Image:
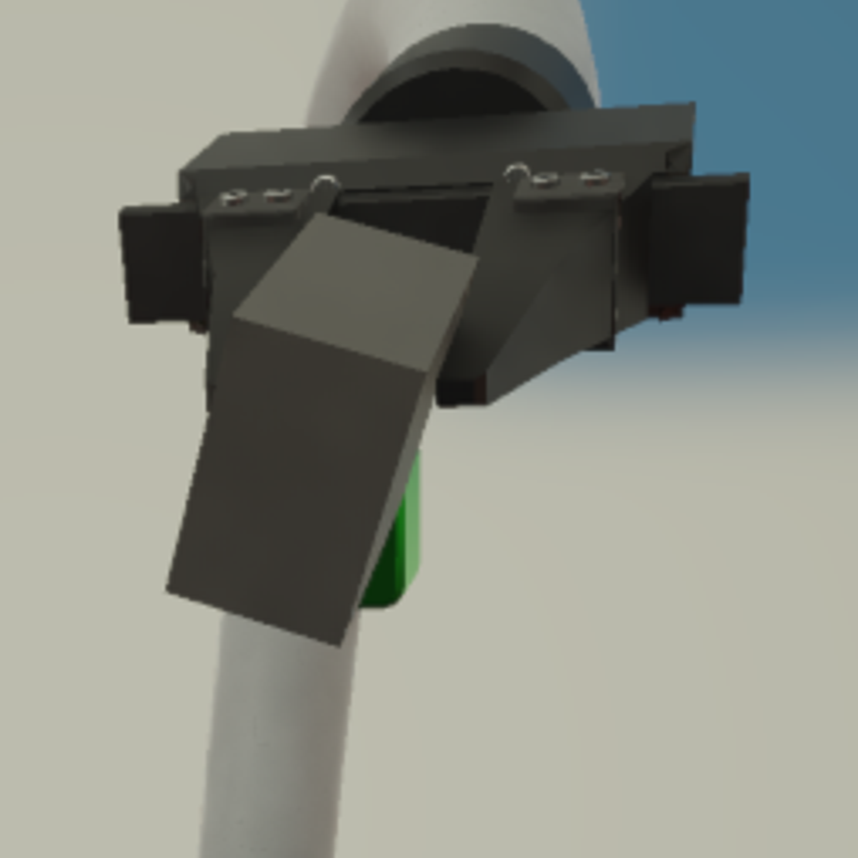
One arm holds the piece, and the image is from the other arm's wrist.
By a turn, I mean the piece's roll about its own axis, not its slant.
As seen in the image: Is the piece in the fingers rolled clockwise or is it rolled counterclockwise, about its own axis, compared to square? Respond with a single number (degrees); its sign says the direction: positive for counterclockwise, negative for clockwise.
-18

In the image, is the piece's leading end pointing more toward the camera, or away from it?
toward
